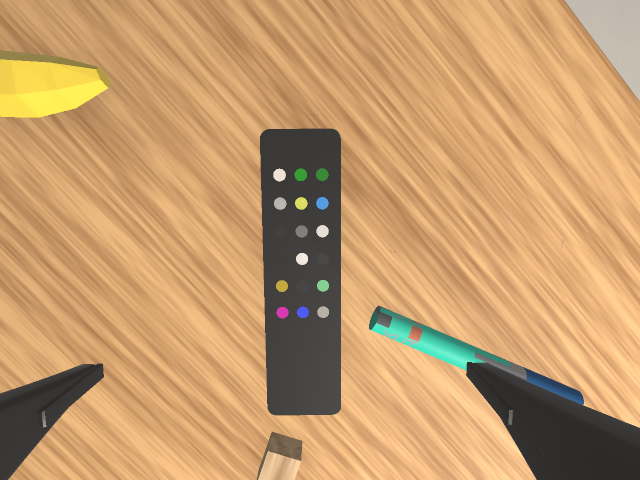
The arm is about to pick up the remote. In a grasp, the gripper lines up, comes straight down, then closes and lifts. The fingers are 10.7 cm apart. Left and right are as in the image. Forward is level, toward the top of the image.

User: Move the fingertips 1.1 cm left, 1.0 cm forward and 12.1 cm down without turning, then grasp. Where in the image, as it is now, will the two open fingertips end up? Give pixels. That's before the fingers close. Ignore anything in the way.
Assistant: (197, 262) and (371, 261)

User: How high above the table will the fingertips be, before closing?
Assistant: 0.5 cm

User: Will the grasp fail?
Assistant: No

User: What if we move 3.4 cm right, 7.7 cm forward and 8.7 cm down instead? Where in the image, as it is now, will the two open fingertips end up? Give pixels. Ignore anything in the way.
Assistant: (260, 141) and (473, 140)

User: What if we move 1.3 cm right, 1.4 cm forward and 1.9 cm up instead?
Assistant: (106, 351) and (553, 349)
